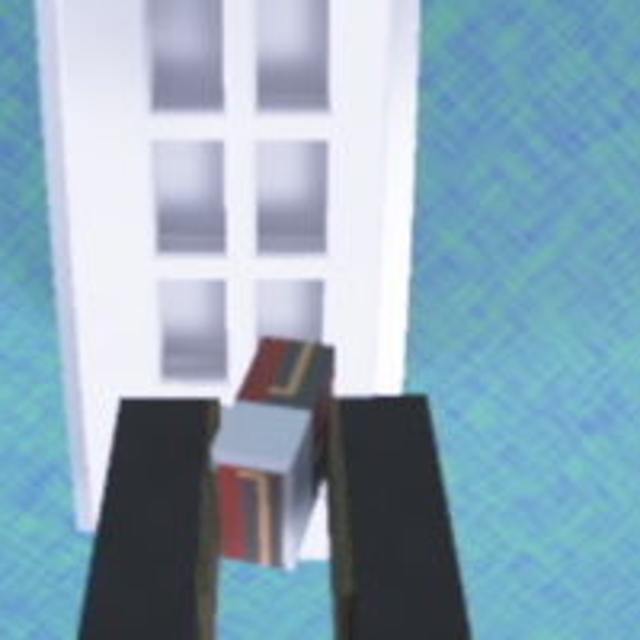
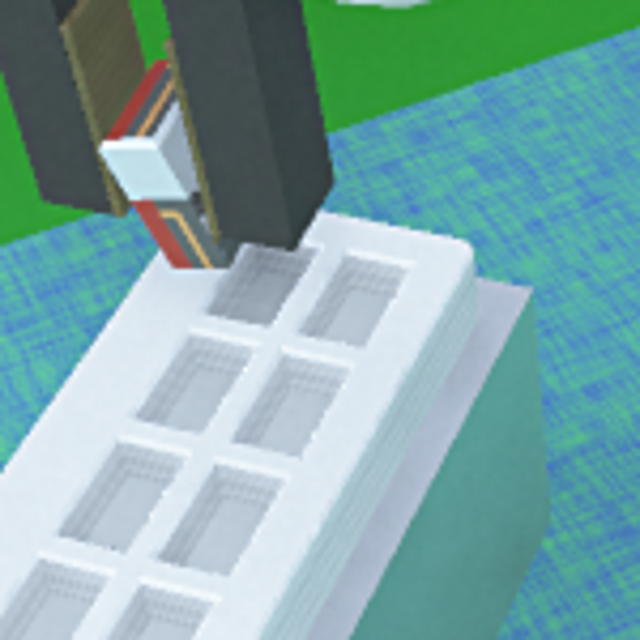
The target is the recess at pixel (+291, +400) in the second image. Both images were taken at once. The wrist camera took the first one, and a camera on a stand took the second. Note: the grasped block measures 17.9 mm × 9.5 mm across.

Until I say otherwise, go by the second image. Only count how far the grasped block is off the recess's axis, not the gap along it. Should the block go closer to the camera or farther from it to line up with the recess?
Farther
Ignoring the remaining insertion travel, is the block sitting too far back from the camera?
No.
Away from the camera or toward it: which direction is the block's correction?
Away from the camera.
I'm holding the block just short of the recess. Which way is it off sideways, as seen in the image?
Left.
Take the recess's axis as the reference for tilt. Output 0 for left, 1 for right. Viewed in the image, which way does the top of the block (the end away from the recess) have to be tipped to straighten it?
1
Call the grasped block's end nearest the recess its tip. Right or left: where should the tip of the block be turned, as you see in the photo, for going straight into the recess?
left
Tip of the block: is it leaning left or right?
Right.
